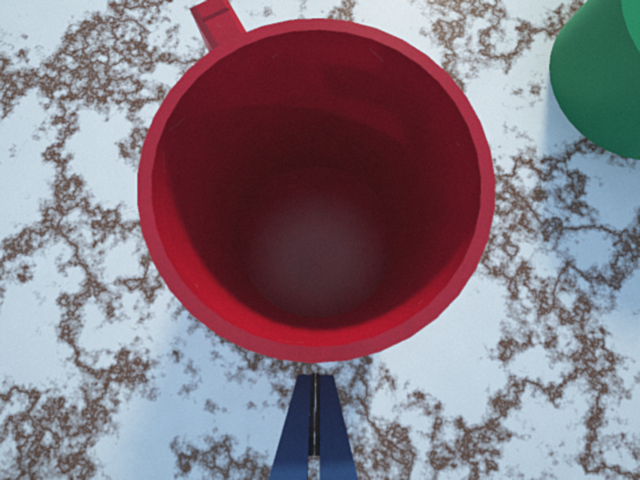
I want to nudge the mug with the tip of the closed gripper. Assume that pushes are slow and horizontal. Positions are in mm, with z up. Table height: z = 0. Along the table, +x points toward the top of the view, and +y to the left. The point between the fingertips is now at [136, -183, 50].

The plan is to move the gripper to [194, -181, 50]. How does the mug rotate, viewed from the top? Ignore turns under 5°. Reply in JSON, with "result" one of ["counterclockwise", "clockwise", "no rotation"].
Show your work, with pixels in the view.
The push goes from [315, 381] to [309, 225].
In the view, it goes mostly up.
The center of mass is at [310, 212]. Projected to the push's height, it's at [309, 208].
The push's line passes through the center of mass.
Pushing up, through the center of mass, slides it with almost no turn.
Answer: {"result": "no rotation"}
